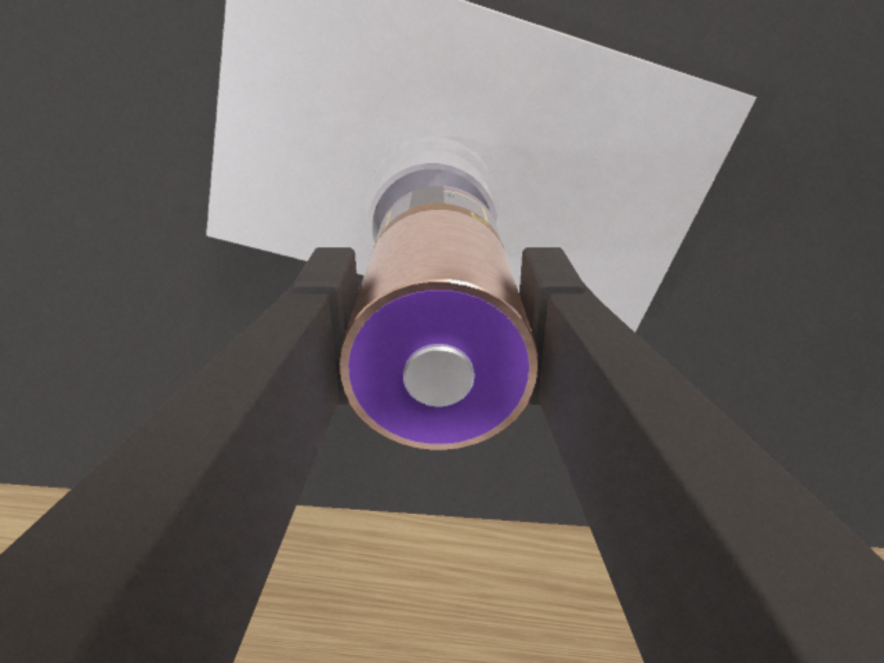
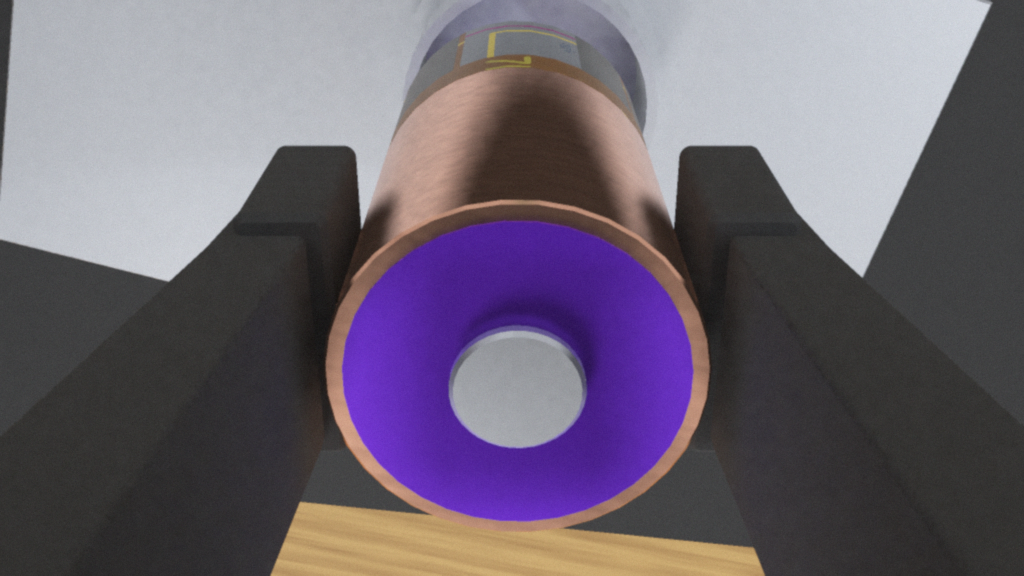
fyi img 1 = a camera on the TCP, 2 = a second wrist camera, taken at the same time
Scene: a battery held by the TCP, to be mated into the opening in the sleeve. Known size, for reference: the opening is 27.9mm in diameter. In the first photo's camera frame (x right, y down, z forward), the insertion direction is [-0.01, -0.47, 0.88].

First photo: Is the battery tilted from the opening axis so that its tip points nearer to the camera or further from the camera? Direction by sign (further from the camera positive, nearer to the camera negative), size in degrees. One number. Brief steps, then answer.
Tip at (438, 246)
50 mm back along its center line: (438, 373)
If it were straight, that would be at (443, 379)
The difference has a component of 6.6 px nearer to the camera
At about 6.41 px/mm, that's 6.6 / 6.41 = 1.0 mm
Its rear end leans asin(1.0 / 50) = 1° that way, so its tip points further from the camera
Answer: 1
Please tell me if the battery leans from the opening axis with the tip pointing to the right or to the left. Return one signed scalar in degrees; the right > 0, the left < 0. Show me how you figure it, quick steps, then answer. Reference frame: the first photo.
Tip at (438, 246)
50 mm back along its center line: (438, 373)
If it were straight, that would be at (443, 379)
The difference has a component of 4.5 px to the left
At about 7.68 px/mm, that's 4.5 / 7.68 = 0.6 mm
Its rear end leans asin(0.6 / 50) = 1° that way, so its tip points to the right
Answer: 1
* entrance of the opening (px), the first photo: (432, 230)
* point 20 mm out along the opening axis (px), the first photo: (432, 262)
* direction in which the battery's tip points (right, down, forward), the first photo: [0.00, -0.45, 0.89]
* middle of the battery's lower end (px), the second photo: (517, 139)
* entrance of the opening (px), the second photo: (529, 110)
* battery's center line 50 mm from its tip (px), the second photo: (517, 383)
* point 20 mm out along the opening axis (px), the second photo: (529, 165)
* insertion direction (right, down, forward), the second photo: [0.01, -0.44, 0.90]
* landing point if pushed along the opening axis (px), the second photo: (518, 111)
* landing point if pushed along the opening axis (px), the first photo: (438, 229)
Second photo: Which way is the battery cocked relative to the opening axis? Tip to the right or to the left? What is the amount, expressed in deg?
left, 1 degree
